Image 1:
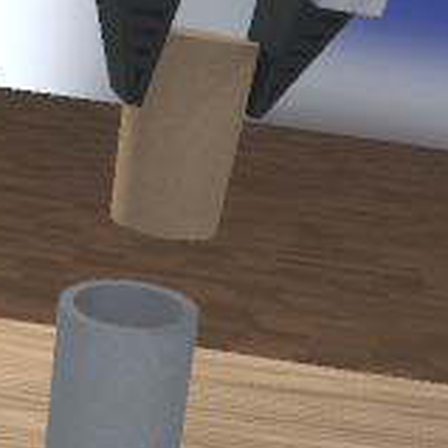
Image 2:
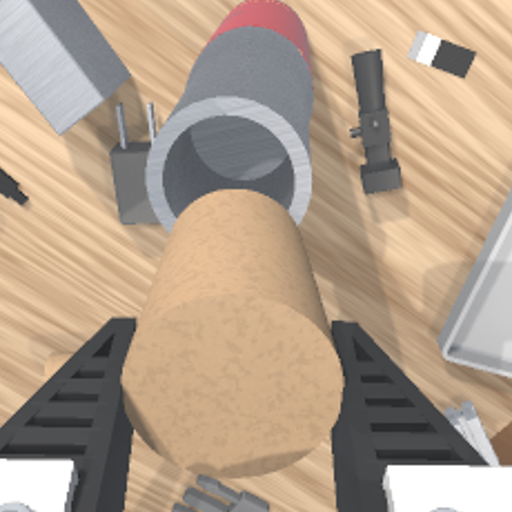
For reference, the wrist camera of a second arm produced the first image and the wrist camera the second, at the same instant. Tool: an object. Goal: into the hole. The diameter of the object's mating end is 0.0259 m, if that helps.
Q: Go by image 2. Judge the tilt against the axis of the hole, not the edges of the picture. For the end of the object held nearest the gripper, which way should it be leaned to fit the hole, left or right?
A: left
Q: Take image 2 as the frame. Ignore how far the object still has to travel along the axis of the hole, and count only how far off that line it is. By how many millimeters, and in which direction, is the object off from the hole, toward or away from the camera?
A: 5 mm away from the camera
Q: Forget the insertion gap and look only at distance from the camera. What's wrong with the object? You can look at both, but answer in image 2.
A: Too far from the camera.
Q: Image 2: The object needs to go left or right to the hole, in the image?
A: Left
